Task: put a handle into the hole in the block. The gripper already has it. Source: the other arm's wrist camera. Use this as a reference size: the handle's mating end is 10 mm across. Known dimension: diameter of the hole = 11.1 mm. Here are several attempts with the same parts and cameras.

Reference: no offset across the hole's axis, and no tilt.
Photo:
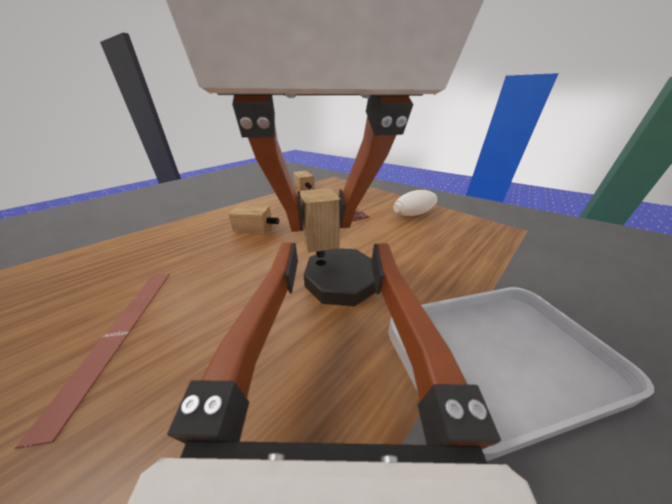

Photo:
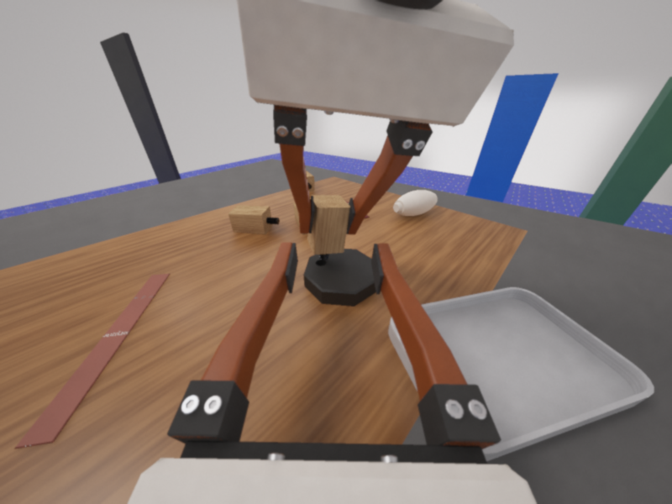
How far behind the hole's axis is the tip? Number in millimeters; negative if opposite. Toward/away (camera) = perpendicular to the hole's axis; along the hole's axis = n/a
6.0

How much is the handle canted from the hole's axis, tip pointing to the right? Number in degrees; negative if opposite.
-6
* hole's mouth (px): [320, 262]
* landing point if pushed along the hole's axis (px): [323, 259]
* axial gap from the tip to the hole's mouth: 1.6 mm

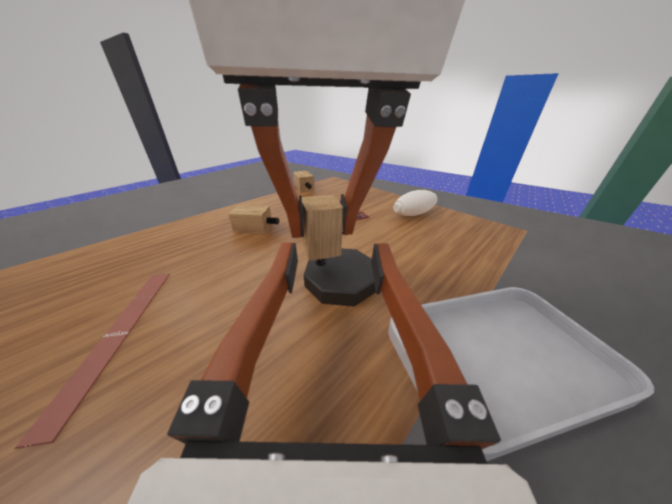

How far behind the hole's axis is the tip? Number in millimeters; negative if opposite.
-7.1

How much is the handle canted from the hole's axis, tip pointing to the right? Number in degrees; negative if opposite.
-1
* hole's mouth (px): [320, 262]
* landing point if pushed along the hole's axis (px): [321, 267]
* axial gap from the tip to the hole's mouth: 5.9 mm

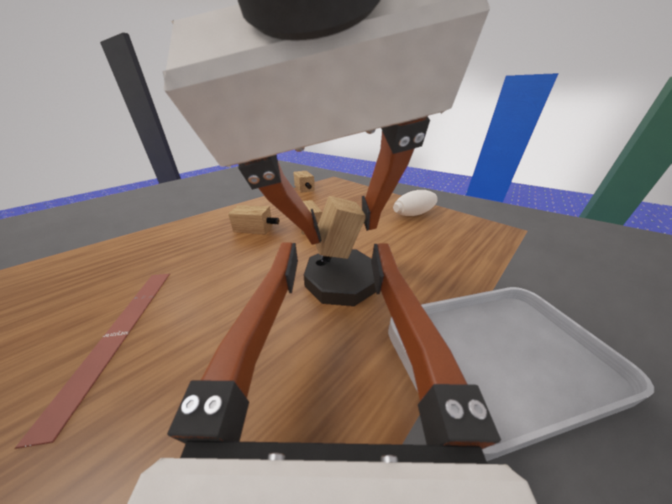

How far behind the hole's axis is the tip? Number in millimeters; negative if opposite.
1.6

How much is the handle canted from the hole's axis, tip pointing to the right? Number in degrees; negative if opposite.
-19
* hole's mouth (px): [320, 262]
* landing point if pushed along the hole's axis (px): [325, 261]
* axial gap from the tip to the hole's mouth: 1.7 mm
